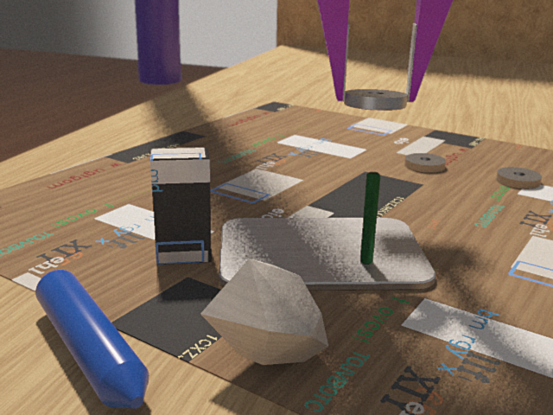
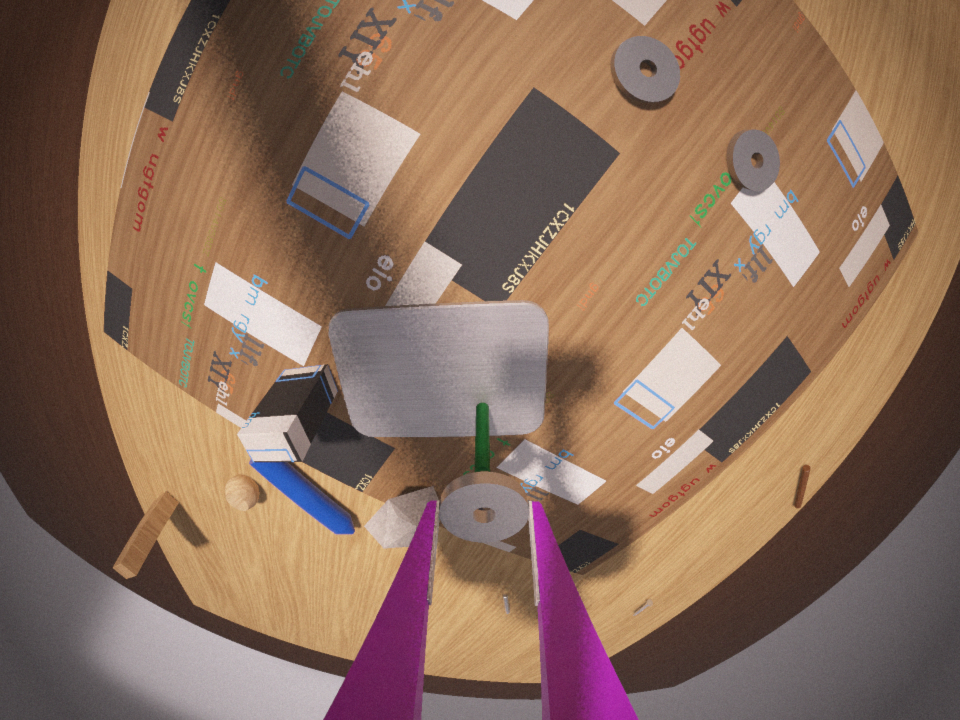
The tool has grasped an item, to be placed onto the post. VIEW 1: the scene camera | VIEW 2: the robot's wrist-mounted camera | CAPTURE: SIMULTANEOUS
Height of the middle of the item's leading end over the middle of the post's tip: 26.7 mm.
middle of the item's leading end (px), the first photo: [375, 105]
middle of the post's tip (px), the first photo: [373, 173]
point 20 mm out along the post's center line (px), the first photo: [377, 128]
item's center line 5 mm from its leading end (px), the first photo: [375, 94]
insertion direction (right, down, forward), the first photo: [-0.02, 0.92, 0.38]
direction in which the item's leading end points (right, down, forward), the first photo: [-0.03, 0.95, 0.31]
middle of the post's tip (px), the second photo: [482, 473]
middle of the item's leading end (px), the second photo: [484, 502]
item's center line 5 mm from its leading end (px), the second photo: [484, 514]
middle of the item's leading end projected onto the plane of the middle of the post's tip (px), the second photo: [484, 446]
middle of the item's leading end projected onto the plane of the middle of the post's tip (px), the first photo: [370, 162]
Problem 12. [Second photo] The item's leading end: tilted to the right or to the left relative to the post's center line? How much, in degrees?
1° left
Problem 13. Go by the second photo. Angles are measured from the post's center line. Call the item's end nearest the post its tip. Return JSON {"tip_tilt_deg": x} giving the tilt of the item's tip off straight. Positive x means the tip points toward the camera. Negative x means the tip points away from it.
{"tip_tilt_deg": -5}
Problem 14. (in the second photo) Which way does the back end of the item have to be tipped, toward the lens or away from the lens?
Away from the lens
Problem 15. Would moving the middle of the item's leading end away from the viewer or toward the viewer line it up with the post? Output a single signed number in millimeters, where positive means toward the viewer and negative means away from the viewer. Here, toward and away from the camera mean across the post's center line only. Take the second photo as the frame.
-14.3
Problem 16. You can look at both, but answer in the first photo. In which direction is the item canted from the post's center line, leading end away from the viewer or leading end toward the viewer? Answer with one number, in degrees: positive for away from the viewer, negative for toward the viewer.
-5
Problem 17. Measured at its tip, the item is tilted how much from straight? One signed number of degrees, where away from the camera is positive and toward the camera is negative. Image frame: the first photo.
-5°
